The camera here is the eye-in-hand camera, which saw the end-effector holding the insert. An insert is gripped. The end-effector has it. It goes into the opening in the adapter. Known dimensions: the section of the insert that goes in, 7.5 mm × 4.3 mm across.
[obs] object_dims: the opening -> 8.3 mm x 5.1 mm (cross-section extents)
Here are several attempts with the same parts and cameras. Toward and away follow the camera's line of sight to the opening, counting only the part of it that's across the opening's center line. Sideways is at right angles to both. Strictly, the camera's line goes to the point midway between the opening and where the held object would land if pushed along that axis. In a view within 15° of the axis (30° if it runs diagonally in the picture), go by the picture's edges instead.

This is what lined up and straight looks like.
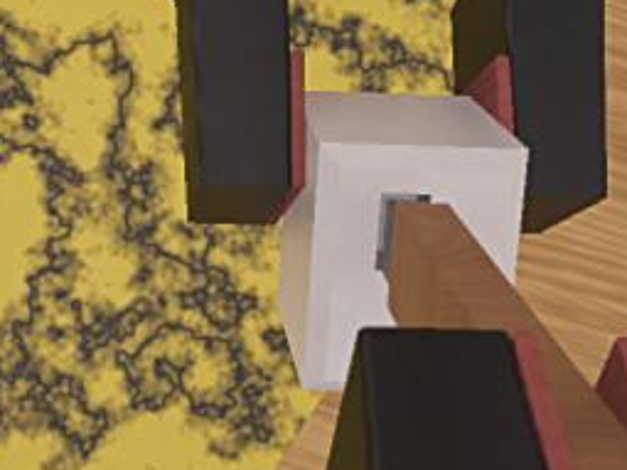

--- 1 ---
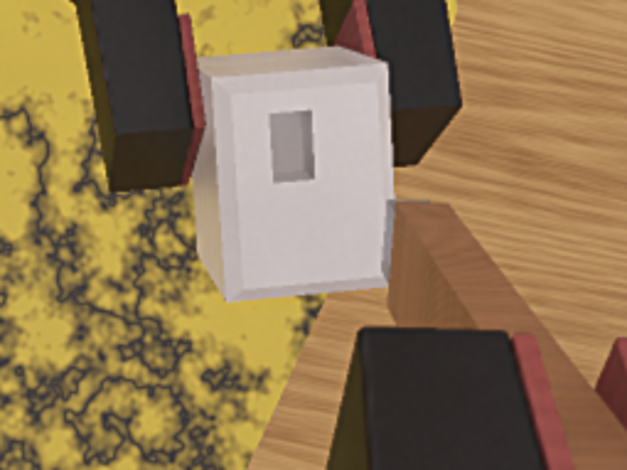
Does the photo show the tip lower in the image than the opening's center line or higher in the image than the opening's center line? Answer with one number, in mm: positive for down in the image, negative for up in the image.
5.3
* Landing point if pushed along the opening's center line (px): (346, 190)
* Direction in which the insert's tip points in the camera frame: [0.01, -0.21, 0.98]

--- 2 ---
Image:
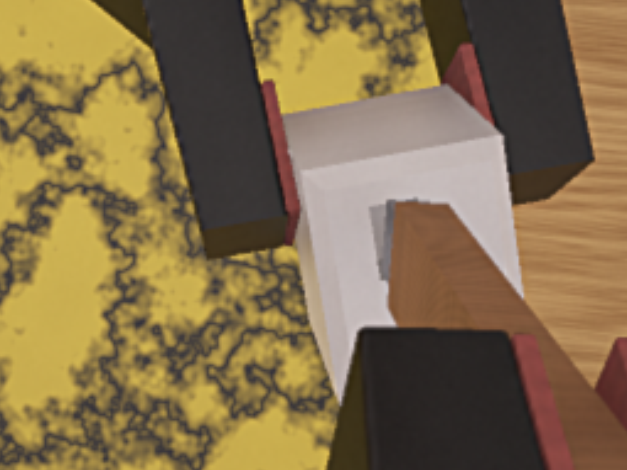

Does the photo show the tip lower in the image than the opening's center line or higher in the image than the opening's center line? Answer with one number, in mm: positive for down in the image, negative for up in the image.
-1.9
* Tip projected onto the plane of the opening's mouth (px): (396, 222)
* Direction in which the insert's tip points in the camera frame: [0.01, -0.21, 0.98]

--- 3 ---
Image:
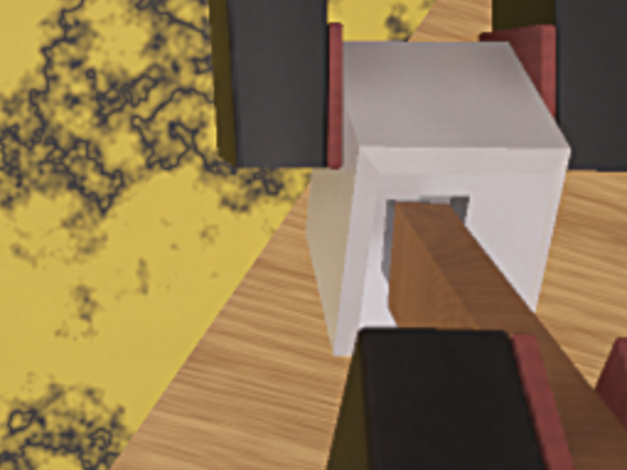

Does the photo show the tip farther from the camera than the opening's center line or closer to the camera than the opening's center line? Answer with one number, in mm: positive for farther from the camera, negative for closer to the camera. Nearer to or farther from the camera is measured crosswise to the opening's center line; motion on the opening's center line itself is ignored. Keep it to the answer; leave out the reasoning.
-1.6
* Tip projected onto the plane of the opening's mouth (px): (401, 227)
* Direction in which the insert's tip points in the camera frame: [0.01, -0.21, 0.98]

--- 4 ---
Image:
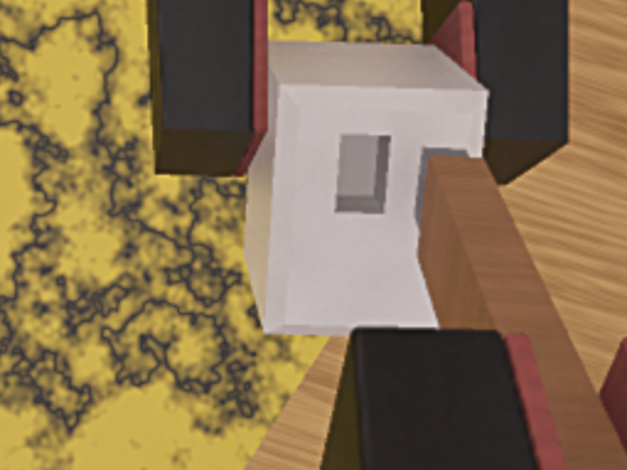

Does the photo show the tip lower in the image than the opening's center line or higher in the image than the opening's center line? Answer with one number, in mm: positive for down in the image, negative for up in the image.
0.0
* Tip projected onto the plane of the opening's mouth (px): (433, 174)
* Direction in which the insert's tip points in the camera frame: [0.07, -0.35, 0.93]

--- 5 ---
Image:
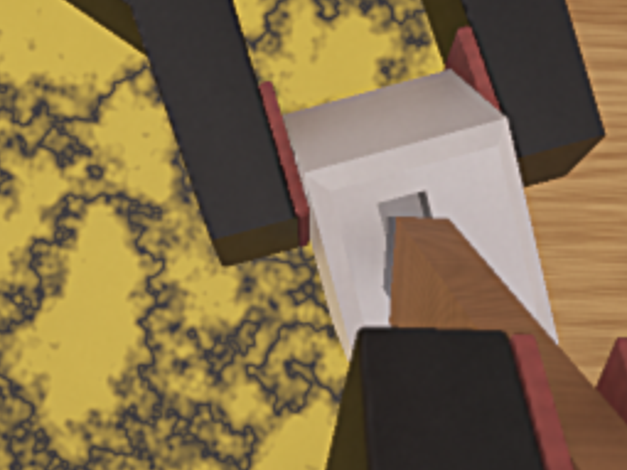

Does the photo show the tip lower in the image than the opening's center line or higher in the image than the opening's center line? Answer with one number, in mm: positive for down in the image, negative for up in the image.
1.5
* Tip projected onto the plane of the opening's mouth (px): (403, 247)
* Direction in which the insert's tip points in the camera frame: [0.01, -0.17, 0.99]

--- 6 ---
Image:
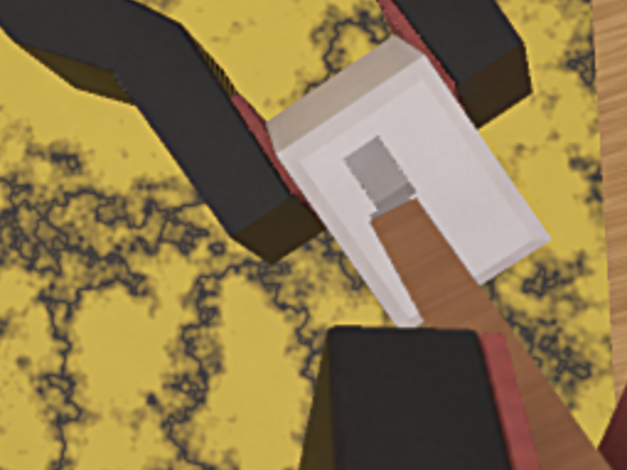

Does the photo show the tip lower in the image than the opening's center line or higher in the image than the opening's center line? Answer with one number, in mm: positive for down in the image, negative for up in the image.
1.1
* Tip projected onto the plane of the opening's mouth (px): (372, 184)
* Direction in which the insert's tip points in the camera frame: [0.01, -0.21, 0.98]

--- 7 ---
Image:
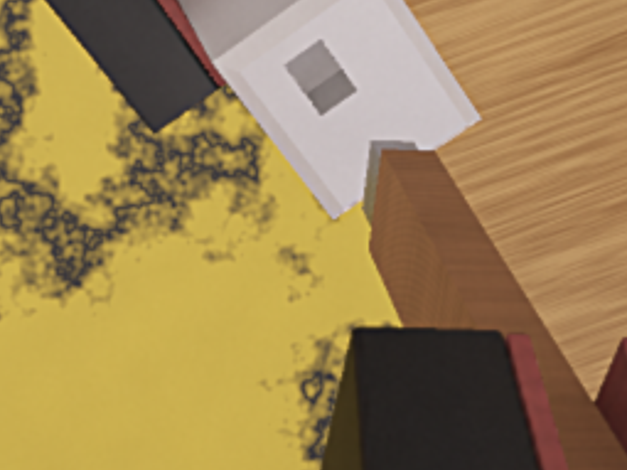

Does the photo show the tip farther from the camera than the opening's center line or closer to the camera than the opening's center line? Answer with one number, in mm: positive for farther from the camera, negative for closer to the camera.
1.7
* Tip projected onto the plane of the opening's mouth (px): (327, 89)
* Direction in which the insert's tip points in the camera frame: [-0.03, -0.37, 0.93]
